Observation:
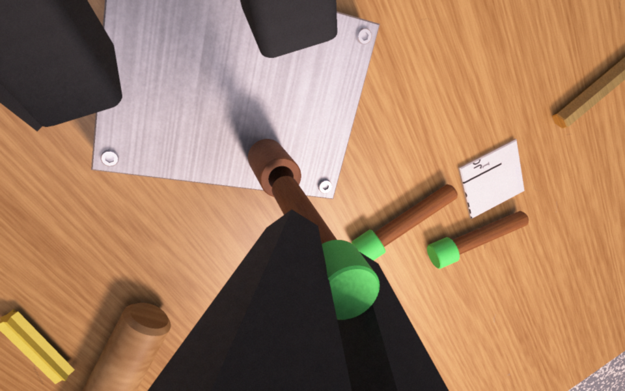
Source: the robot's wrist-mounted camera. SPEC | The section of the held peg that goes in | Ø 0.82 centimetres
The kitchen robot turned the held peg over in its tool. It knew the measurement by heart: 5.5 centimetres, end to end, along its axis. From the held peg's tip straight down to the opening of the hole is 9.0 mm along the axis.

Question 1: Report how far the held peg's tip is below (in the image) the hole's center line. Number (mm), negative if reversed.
-0.5
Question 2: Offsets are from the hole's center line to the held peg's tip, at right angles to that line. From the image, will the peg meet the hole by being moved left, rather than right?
No
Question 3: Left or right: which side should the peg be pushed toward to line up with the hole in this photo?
right
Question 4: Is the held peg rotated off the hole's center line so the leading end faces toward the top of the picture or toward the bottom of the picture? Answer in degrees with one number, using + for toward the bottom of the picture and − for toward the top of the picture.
-2
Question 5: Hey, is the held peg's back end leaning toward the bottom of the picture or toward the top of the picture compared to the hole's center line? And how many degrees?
Down, 2°
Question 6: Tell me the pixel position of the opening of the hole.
(281, 178)
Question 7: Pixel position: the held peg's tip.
(284, 187)
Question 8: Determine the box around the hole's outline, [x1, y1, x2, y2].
[268, 165, 293, 190]
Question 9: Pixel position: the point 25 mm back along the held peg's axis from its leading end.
(307, 225)
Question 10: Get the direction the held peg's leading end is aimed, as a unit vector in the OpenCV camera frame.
[-0.30, -0.41, 0.86]
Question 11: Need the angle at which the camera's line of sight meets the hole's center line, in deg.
24°
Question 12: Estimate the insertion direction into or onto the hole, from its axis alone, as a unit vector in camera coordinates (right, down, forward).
[-0.30, -0.37, 0.88]
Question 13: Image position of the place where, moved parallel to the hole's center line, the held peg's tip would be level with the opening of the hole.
(277, 177)
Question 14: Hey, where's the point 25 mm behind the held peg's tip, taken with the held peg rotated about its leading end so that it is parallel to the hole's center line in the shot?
(307, 221)
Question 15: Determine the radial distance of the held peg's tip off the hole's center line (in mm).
1.3 mm
